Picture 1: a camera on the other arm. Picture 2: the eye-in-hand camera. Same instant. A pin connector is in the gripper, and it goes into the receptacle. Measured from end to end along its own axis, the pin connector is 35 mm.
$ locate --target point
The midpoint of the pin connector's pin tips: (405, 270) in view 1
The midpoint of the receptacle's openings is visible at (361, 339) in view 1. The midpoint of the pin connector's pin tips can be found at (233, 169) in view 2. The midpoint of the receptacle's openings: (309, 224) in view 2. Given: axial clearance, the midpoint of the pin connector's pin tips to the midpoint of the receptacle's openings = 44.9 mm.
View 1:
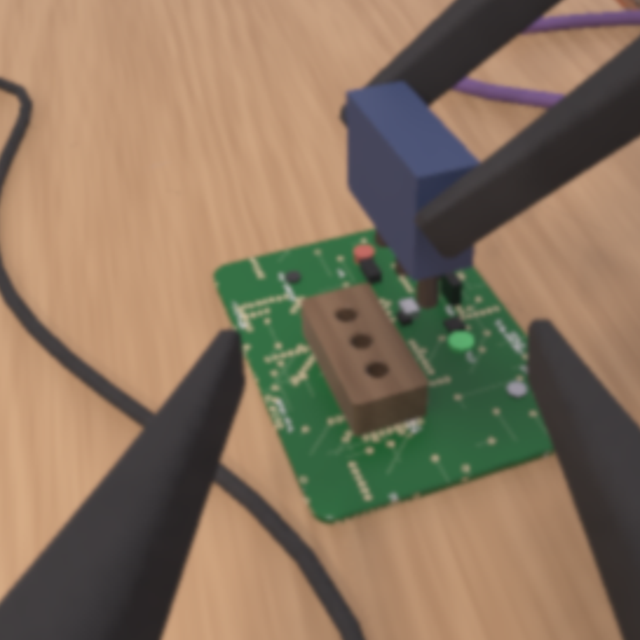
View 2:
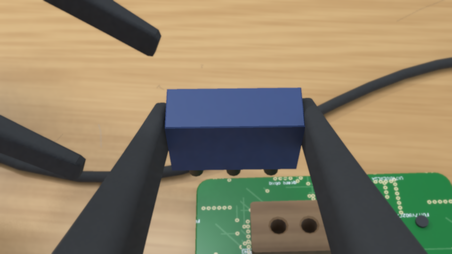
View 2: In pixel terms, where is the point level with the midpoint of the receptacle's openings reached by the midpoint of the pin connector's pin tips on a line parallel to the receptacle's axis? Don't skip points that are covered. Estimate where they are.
(236, 227)

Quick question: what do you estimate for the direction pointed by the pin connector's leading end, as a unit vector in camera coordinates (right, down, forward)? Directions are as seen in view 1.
[0.00, 0.74, 0.68]

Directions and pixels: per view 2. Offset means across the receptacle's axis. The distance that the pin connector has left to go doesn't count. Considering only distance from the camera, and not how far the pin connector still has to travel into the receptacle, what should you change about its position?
Move it farther from the camera

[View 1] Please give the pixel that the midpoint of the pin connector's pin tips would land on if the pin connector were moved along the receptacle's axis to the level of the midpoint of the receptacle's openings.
(402, 409)

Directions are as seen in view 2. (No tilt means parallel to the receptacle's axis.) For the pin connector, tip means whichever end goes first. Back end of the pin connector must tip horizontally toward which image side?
Left

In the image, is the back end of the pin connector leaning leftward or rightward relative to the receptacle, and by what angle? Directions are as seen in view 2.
Rightward, 2°

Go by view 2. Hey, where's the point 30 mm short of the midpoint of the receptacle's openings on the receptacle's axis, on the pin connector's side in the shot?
(316, 187)

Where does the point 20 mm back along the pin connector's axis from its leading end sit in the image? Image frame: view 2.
(234, 136)

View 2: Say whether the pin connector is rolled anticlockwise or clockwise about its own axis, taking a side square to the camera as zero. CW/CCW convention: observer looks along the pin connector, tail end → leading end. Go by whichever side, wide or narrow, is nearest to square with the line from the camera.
anticlockwise

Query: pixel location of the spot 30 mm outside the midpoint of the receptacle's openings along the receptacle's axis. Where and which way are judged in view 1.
(359, 252)

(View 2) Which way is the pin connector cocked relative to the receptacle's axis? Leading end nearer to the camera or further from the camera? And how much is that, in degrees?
1° further
